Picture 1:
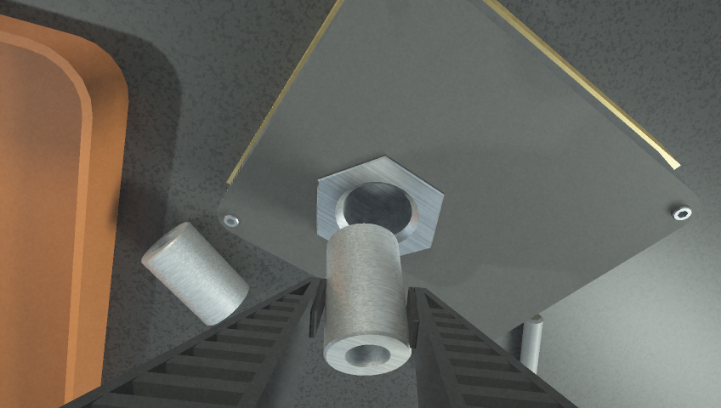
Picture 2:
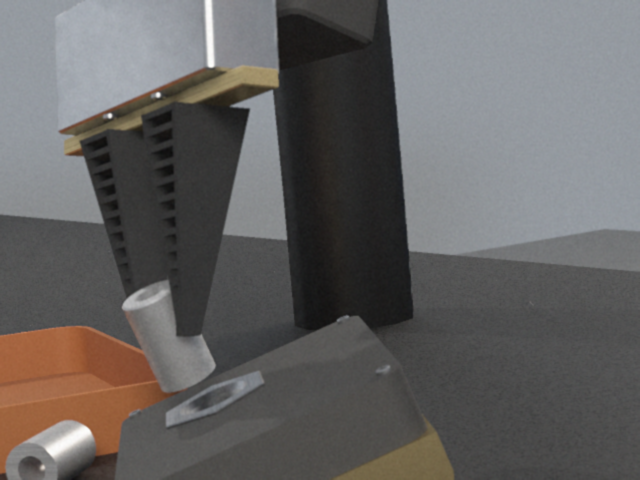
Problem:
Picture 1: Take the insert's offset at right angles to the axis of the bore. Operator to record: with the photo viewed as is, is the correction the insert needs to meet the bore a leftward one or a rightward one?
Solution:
Rightward

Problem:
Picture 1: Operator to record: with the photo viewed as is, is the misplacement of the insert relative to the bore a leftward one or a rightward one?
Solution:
Leftward

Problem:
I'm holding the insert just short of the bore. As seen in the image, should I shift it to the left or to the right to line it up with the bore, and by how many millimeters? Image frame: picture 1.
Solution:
To the right, 3.0 mm

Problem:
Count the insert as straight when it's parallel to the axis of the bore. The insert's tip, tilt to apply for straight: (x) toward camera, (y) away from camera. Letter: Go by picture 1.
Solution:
y

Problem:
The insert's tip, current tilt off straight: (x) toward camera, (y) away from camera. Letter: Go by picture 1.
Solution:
x

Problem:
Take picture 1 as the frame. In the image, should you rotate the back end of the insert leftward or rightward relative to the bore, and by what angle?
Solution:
Leftward, 7°

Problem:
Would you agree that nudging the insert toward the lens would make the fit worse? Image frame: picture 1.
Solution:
No

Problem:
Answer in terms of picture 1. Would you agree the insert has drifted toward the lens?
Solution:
No
